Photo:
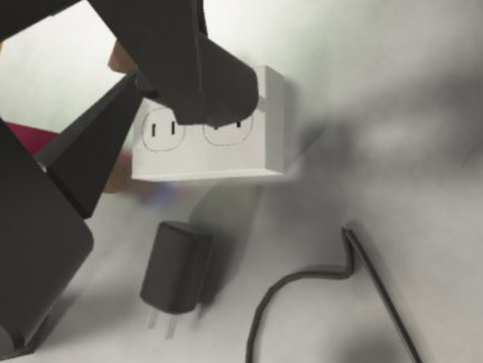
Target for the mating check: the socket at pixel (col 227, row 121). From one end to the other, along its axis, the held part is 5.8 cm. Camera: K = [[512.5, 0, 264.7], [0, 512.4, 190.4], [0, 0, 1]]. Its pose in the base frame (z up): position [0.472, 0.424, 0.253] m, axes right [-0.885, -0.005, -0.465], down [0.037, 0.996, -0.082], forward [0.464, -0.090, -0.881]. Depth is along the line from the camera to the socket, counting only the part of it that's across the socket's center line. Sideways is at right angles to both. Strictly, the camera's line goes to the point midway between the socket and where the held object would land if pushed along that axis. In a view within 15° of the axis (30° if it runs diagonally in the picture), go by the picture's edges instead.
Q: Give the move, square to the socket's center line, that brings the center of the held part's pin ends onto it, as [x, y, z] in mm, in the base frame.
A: [23.1, -0.5, 0.0]
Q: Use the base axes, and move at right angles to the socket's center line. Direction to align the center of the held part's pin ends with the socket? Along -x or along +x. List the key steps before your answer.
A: Move toward the bottom of the picture ≈ 9.4 mm, along [0.42, 0.91, 0.00]
Move to the far side ≈ 21.1 mm, along [0.91, -0.42, 0.00]
x: 9.4 × 0.42 + 21.1 × 0.91 = 23.1 mm
Answer: +x
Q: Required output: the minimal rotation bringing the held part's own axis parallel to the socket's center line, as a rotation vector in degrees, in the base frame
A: [-4, -2, 0]
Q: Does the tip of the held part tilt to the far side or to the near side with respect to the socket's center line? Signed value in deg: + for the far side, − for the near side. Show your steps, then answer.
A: If it were straight, the held part would be seen about 32° from end-on
It's seen about 37° from end-on
Its rear end leans 37 - 32 = 5° to the far side, so its tip points to the near side
Answer: -5
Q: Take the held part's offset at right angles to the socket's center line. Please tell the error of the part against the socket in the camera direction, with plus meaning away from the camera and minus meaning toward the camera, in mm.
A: -21.1 mm
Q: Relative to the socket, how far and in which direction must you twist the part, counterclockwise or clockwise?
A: Twist it 7° clockwise.
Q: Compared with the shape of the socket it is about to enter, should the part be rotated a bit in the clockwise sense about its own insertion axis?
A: Yes
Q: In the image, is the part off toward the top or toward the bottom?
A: Top
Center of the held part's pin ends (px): [251, 109]
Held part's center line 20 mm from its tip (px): [225, 94]
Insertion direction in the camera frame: [0.47, 0.08, 0.88]
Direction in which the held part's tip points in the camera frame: [0.50, 0.16, 0.85]
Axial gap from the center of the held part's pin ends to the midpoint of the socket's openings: 17.1 mm
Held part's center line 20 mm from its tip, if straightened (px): [227, 98]
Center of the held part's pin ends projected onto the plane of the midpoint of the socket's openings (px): [269, 117]
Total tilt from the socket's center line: 5°
